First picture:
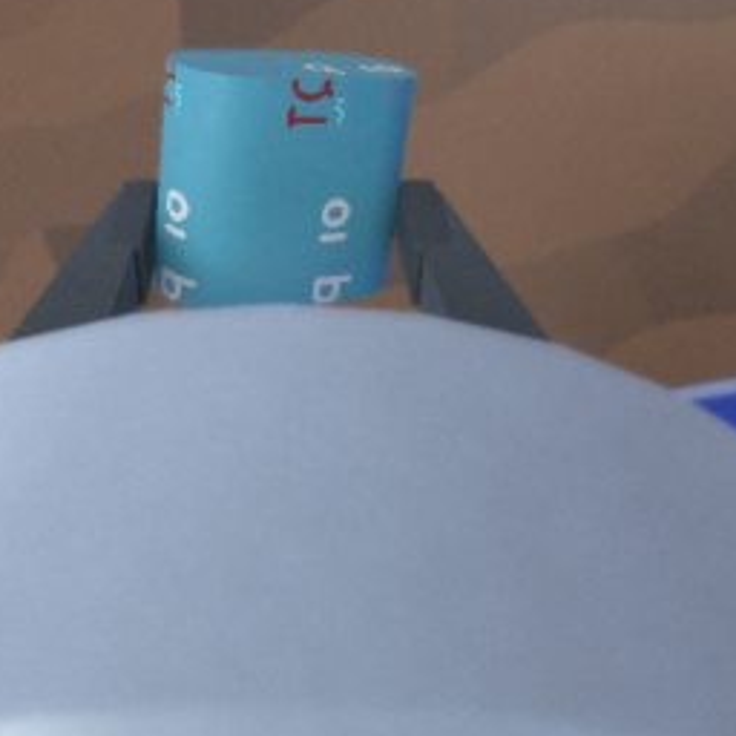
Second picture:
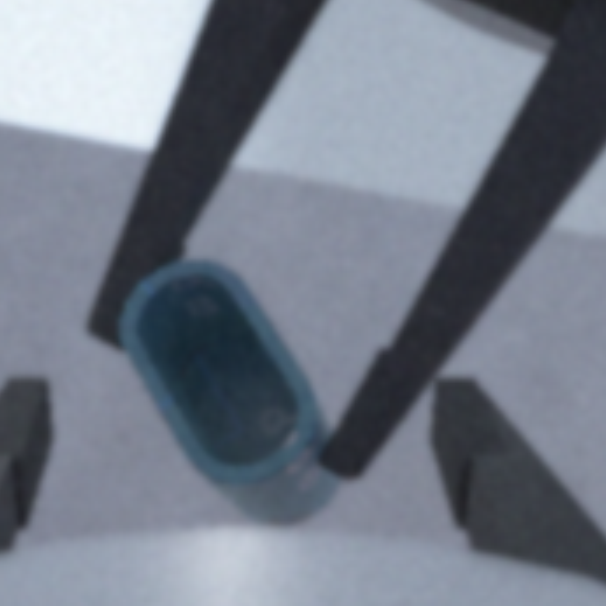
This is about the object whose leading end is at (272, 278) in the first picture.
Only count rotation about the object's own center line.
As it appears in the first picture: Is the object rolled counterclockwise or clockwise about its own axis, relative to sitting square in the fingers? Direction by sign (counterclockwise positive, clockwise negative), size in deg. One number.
28

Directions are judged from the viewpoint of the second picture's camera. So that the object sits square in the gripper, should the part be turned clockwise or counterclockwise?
counterclockwise

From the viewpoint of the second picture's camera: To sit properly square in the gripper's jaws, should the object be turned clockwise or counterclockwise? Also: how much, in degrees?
counterclockwise, 28°

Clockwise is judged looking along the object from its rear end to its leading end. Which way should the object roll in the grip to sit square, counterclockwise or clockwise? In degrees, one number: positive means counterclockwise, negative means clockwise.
-28
